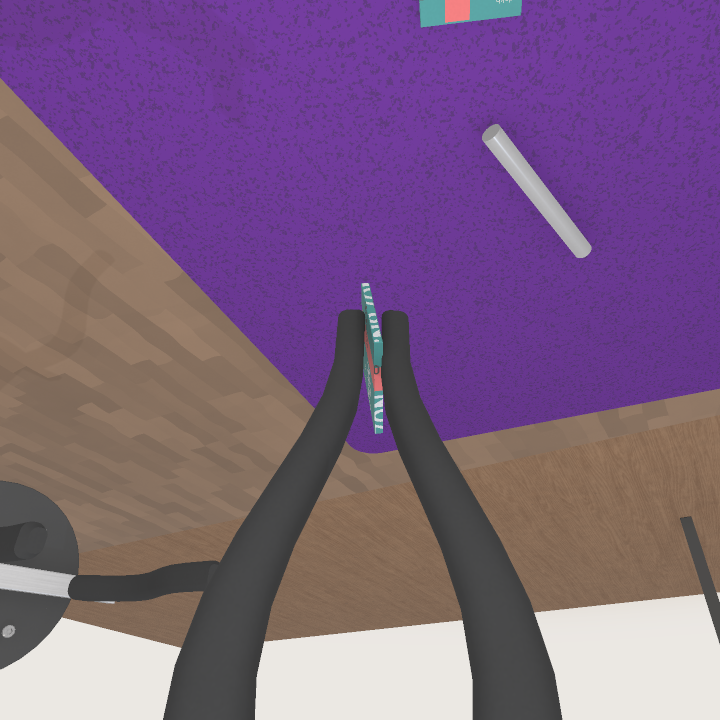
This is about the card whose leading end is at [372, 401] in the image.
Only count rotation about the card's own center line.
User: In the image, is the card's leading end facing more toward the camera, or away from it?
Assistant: away
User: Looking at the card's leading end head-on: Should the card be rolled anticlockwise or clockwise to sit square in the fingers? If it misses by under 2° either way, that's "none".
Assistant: anticlockwise
